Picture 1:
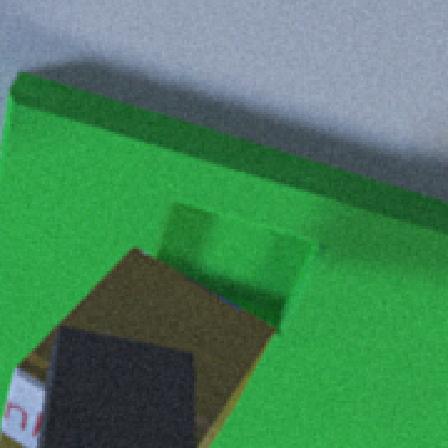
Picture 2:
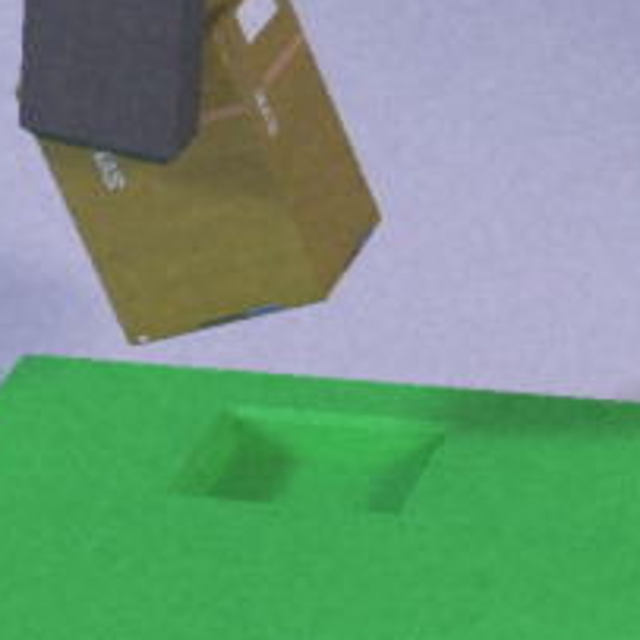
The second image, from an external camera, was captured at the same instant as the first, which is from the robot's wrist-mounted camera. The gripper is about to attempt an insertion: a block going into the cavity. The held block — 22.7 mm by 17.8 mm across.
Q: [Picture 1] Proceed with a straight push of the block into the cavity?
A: No. Tilt the block's tail end 19° to the right, pivoting on its leading end. Twist it 2° anticlockwise, as seen from its tail end. Move the block 4.7 mm to the right and 2.8 mm away from the viewer. Then slide it straight in.
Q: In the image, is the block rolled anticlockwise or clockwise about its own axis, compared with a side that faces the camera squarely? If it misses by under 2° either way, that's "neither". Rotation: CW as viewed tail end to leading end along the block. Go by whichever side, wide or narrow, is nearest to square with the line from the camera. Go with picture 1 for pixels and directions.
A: Anticlockwise
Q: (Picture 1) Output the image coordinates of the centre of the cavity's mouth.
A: (229, 270)
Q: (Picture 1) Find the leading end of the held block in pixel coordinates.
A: (187, 327)
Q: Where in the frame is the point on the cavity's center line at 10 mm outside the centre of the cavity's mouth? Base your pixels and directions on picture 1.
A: (222, 311)
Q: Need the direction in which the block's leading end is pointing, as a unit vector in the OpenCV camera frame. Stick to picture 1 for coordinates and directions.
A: [0.46, -0.56, 0.69]
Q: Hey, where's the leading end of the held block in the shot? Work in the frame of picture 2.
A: (258, 285)
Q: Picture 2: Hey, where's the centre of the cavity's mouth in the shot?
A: (312, 457)
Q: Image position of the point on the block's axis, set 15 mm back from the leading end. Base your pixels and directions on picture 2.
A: (200, 154)
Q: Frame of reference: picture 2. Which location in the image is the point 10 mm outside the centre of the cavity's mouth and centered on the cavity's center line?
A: (305, 369)
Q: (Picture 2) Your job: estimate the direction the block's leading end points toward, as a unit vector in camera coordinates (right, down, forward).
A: [0.35, 0.86, 0.37]
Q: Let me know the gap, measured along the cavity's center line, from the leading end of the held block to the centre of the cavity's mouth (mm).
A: 18.1 mm
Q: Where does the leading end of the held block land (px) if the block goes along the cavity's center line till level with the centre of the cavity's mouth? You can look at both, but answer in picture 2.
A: (270, 445)
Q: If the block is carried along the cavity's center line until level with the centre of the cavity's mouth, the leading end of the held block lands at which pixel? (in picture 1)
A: (202, 251)
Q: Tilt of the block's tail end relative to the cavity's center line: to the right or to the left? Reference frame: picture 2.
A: Left
